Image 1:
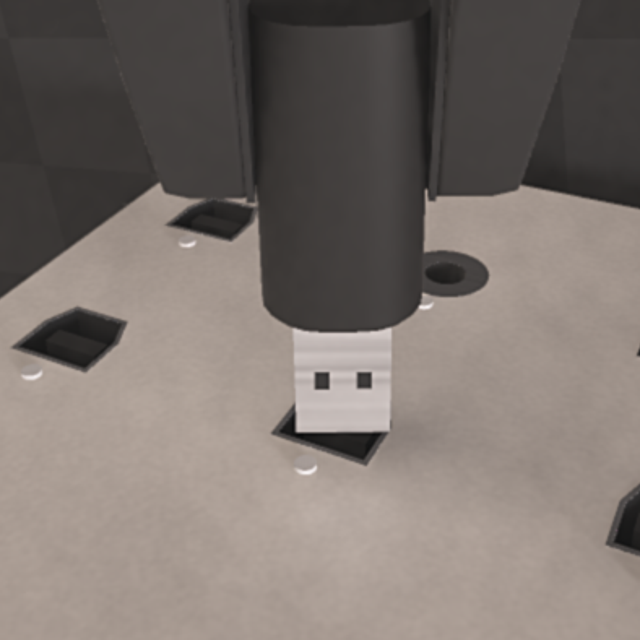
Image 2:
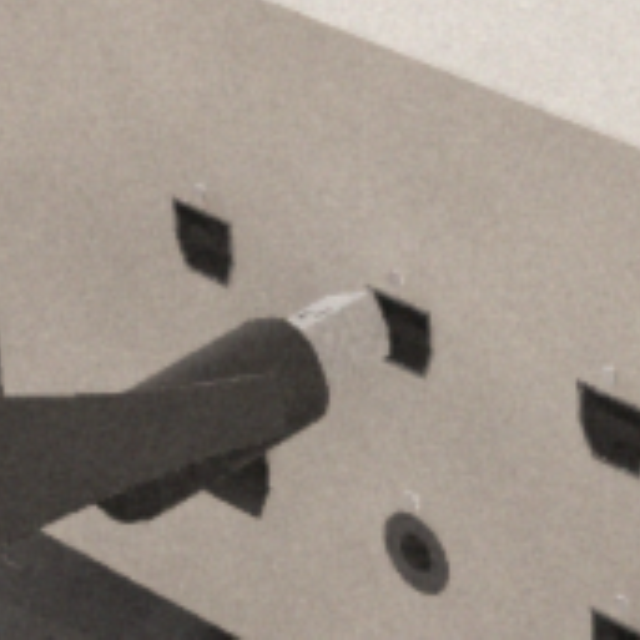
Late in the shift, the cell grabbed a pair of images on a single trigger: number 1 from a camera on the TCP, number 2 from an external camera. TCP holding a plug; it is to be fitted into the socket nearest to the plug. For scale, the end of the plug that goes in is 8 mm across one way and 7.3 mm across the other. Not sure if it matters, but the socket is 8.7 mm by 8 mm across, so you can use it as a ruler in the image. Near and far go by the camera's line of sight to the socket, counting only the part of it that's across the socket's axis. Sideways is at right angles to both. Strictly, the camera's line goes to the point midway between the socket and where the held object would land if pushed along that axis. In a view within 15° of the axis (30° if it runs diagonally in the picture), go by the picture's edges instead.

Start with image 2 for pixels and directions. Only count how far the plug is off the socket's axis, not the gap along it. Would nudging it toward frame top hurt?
Yes
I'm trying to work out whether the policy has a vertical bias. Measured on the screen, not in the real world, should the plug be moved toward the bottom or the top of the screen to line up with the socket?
Bottom
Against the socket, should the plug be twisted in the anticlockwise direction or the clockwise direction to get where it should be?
clockwise
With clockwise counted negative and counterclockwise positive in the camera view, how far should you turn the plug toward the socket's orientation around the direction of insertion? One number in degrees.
-26°
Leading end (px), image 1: (343,406)
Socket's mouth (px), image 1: (339,419)
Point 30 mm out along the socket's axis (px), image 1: (336,126)
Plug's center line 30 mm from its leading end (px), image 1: (340,94)
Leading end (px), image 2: (362,323)
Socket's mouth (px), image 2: (400,333)
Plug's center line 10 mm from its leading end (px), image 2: (298,361)
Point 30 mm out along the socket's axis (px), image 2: (206,448)
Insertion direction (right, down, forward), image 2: [0.75, -0.27, 0.61]
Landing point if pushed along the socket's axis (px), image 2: (388,308)
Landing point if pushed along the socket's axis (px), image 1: (343,441)
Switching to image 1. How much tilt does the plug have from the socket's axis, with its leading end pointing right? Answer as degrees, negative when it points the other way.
0
